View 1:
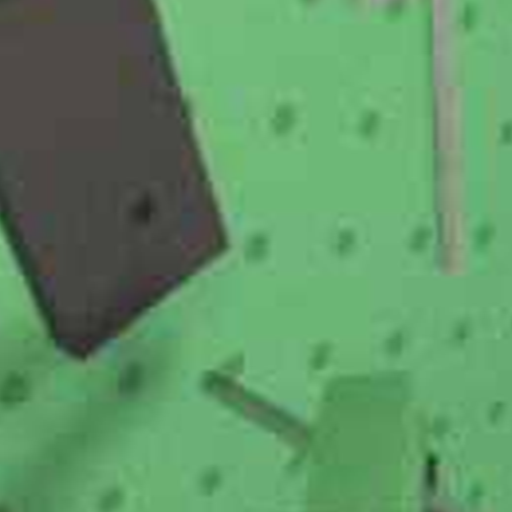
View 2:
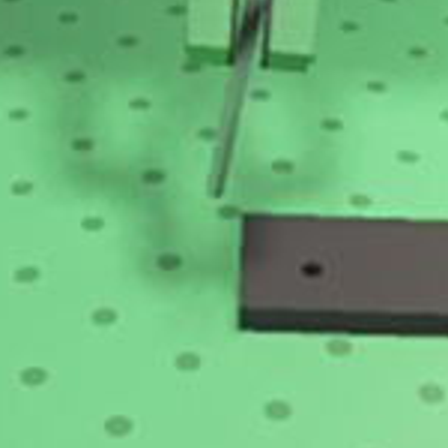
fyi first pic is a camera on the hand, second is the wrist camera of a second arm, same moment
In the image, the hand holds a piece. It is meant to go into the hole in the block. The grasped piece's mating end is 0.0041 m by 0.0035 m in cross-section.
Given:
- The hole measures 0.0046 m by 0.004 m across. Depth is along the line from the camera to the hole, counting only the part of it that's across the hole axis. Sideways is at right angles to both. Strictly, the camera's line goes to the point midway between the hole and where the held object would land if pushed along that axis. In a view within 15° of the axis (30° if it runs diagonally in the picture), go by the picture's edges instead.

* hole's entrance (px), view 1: (144,212)
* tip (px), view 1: (210,381)
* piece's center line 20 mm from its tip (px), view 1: (297,432)
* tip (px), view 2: (213,194)
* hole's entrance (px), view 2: (311,269)
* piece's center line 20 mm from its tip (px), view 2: (232,105)
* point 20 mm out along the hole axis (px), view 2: (317,188)
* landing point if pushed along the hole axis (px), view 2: (213,244)
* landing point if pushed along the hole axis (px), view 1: (150,346)
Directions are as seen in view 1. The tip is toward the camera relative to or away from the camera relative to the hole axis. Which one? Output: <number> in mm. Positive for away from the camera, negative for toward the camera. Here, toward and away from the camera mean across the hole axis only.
14
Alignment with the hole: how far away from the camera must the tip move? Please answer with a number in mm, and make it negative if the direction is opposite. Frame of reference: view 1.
-14
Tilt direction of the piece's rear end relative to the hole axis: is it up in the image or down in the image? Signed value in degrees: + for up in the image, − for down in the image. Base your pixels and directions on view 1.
0
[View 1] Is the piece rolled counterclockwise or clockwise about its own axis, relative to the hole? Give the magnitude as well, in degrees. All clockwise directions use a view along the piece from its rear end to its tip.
Can't tell exactly from this view: somewhere between 6° clockwise and 32° counterclockwise. A closer look or another angle would help.
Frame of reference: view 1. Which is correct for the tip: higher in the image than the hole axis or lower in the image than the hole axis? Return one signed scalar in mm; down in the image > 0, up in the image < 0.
16
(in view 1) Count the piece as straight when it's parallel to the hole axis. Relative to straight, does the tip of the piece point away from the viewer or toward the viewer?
away
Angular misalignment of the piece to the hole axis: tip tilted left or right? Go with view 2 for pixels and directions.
left
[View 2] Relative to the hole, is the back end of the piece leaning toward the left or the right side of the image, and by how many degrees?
Toward the right side, 10 degrees
